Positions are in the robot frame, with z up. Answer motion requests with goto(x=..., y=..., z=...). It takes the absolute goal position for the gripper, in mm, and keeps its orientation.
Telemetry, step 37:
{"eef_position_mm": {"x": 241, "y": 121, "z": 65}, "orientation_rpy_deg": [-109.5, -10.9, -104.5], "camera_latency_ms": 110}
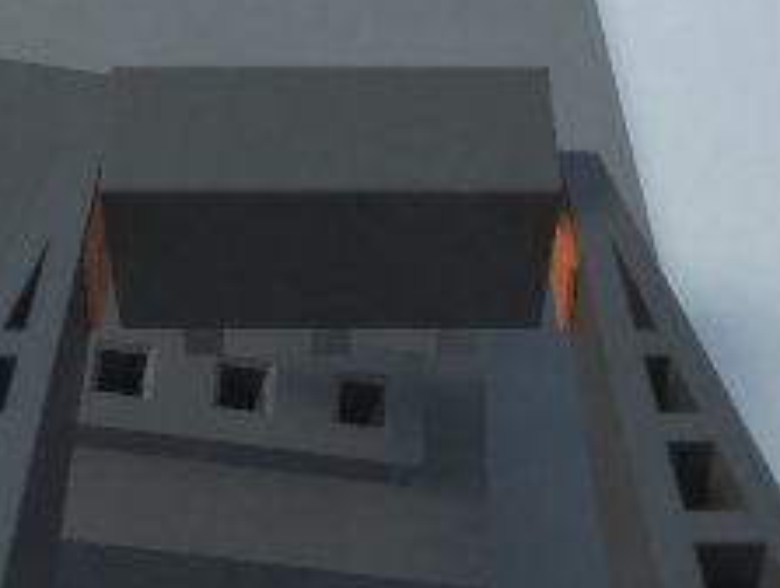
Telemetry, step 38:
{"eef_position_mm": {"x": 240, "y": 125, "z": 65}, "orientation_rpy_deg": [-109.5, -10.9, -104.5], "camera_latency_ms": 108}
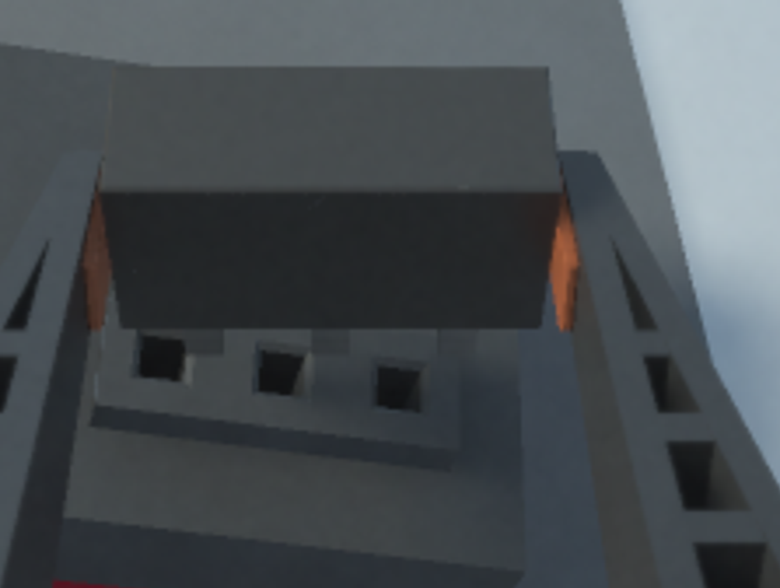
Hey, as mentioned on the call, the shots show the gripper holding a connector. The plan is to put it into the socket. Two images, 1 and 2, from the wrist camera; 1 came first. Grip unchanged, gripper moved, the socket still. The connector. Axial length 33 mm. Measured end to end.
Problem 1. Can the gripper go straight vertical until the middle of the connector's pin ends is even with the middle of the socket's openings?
goto(x=240, y=125, z=56)
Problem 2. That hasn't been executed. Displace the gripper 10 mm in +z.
goto(x=240, y=125, z=75)
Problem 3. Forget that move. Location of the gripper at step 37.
{"x": 241, "y": 121, "z": 65}
